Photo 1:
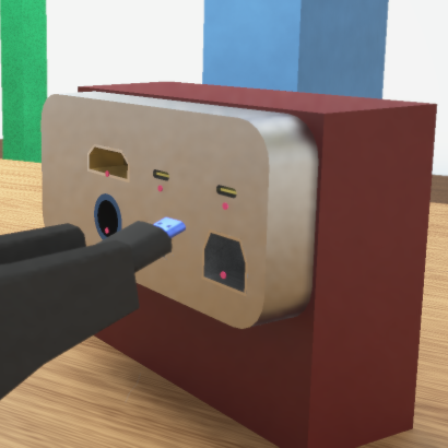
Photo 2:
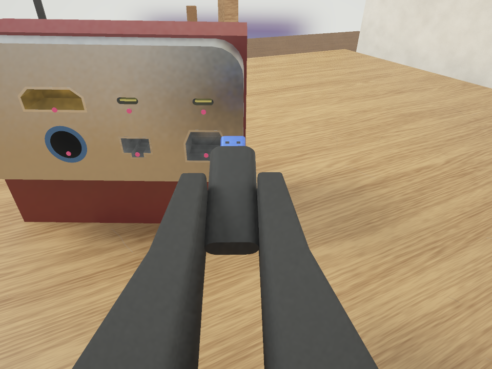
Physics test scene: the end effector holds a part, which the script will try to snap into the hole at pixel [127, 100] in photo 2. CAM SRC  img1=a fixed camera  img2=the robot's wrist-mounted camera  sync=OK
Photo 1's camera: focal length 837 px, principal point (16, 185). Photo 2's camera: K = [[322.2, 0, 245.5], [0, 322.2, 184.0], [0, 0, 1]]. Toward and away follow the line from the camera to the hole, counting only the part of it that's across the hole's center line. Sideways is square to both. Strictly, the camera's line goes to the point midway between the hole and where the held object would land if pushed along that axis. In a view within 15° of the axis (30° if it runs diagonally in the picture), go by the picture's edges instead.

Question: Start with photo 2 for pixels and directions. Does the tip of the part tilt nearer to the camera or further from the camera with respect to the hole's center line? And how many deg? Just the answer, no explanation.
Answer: 16 degrees nearer

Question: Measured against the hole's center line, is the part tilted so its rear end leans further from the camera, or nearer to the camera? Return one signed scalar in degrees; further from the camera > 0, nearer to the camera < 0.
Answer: 16

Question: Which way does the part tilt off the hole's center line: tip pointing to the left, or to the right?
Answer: left

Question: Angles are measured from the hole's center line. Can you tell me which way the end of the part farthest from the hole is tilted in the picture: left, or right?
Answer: Right
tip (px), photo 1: (175, 223)
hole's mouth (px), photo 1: (160, 175)
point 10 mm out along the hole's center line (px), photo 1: (134, 178)
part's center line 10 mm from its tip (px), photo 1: (145, 241)
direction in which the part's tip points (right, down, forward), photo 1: [0.83, -0.42, 0.37]
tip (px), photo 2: (233, 138)
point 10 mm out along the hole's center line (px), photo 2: (119, 109)
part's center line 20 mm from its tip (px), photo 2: (232, 184)
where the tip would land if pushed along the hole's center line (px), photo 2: (235, 109)
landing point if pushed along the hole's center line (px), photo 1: (258, 211)

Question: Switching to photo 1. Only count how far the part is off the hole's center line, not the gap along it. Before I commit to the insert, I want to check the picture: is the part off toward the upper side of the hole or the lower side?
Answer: It's off toward the lower side in the picture.

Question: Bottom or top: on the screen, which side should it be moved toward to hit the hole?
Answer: top

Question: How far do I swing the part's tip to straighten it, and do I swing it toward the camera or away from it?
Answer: 4°, away from the camera
